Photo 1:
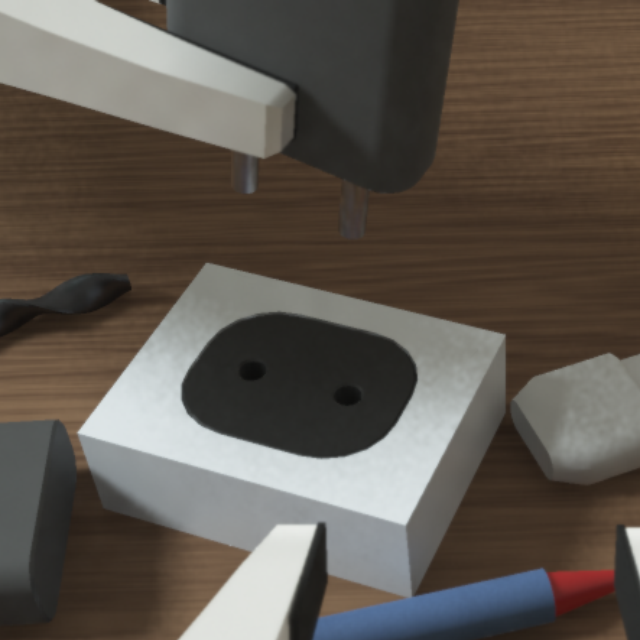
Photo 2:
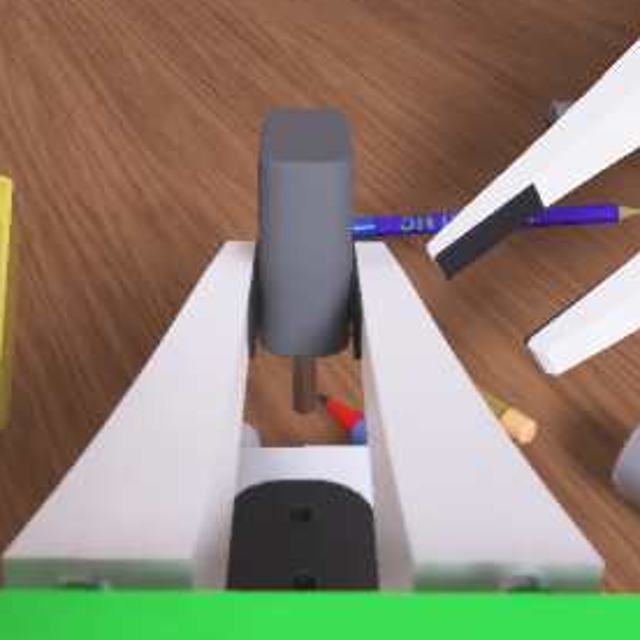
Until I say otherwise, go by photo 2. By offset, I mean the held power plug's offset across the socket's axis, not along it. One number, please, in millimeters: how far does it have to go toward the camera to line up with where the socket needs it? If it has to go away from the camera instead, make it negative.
+5 mm
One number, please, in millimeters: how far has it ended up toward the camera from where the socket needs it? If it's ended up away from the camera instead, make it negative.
-5 mm
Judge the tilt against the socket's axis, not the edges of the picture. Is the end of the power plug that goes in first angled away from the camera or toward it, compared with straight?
toward
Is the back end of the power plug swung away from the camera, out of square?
Yes
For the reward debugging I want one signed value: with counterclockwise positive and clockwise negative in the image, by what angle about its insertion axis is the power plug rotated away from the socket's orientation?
-3°
